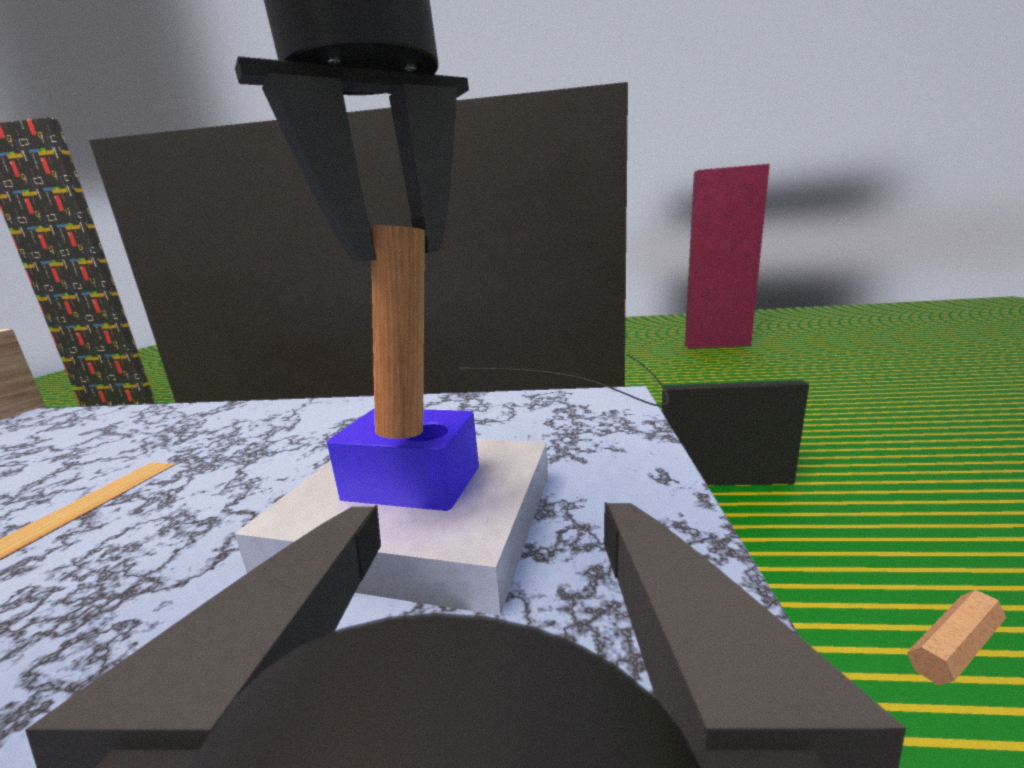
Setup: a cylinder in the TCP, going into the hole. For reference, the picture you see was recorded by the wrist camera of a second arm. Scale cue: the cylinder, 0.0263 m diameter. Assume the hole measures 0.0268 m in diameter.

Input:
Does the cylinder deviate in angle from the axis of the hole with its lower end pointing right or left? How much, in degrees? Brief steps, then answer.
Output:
Lower end at [399, 430]
50 mm back along its center line: [398, 342]
If it were straight, that would be at [385, 343]
The difference has a component of 13.6 px right
At about 1.94 px/mm, that's 13.6 / 1.94 = 7.0 mm
Its top leans asin(7.0 / 50) = 8° that way, so its lower end points left
So: 8 degrees left
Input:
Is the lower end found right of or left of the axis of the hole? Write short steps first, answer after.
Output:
Lower end at [399, 430], hole at [426, 431]
Gap along the axis ≈ 12.0 mm
Pushed straight in, it lands at [402, 449]
Its miss has a component of 26.3 px left
Scale that way ≈ 1.72 px/mm
Offset = 26.3 / 1.72 = 15.3 mm
So: left
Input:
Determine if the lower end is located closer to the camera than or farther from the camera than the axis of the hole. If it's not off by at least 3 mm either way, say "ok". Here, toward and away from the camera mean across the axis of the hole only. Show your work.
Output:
Lower end at [399, 430], hole at [426, 431]
Gap along the axis ≈ 12.0 mm
Pushed straight in, it lands at [402, 449]
Its miss has a component of 13.8 px closer to the camera
Scale that way ≈ 0.68 px/mm
Offset = 13.8 / 0.68 = 20.3 mm
So: closer
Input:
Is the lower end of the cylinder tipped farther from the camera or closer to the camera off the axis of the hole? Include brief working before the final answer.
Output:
If it were straight, the cylinder would be seen about 68° from end-on
It's seen about 70° from end-on
Its top leans 70 - 68 = 2° farther from the camera, so its lower end points closer to the camera
So: closer
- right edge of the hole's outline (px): [447, 427]
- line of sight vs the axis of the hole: 67 degrees
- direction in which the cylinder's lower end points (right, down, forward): [-0.05, 0.97, 0.24]
